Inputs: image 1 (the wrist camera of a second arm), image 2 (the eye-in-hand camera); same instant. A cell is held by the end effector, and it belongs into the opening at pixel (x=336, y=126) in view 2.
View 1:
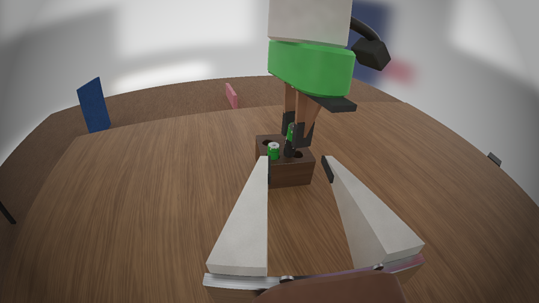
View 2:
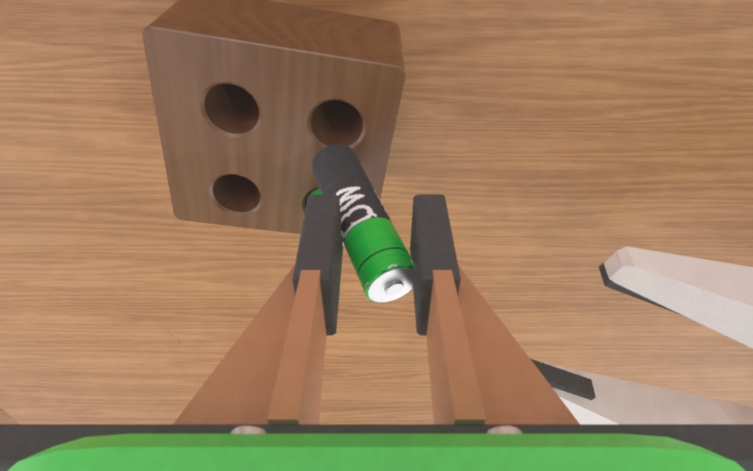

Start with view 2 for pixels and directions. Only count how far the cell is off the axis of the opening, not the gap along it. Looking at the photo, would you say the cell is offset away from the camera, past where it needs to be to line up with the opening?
Yes

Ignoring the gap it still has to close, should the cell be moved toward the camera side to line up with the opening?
Yes
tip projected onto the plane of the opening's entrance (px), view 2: (334, 158)
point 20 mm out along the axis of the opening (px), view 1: (299, 140)
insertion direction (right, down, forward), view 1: [-0.05, 0.82, 0.56]

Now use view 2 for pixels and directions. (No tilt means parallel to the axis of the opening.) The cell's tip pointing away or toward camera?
toward

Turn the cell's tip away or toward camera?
away
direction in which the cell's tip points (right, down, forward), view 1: [-0.06, 0.56, 0.83]
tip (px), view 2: (333, 162)
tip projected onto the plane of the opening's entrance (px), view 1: (288, 154)
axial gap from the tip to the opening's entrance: 0.0025 m
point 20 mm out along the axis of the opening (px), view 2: (331, 162)
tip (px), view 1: (288, 153)
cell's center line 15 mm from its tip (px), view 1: (290, 146)

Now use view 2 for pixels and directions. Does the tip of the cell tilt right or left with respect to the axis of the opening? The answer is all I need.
left

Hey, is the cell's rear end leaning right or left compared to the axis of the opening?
right
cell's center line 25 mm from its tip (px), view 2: (359, 216)
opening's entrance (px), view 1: (297, 154)

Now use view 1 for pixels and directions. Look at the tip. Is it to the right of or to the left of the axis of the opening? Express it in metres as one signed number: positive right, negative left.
-0.0103

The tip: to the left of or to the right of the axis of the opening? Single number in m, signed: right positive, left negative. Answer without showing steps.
-0.0103

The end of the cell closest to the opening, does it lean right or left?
It leans left.
